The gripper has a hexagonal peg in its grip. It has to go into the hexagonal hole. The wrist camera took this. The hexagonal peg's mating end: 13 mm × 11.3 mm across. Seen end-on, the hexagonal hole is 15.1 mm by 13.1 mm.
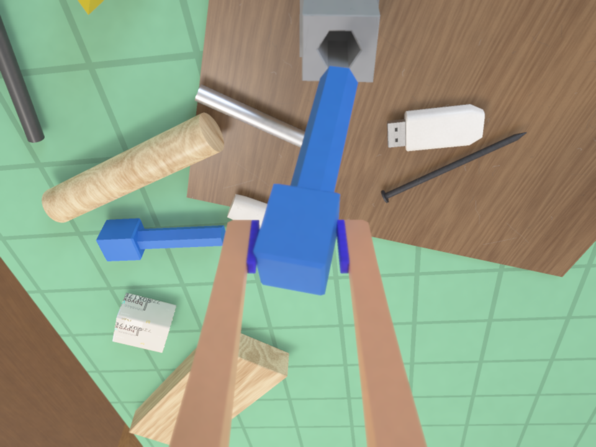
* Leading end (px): [338, 80]
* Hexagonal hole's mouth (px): [339, 50]
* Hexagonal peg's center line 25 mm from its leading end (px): [325, 135]
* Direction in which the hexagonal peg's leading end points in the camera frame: [0.21, -0.83, 0.51]
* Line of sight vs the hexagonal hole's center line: 22.5°
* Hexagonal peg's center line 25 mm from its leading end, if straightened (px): [340, 117]
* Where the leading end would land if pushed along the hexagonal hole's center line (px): [338, 63]

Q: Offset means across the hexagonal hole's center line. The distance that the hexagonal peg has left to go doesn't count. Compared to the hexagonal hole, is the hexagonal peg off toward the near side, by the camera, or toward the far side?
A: Toward the far side, 5 mm.

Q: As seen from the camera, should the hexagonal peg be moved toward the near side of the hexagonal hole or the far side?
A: near

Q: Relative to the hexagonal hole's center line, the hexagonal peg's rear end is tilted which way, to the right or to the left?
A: Left

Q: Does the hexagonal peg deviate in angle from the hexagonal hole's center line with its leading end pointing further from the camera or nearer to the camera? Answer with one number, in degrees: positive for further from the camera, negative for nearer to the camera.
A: -15.7
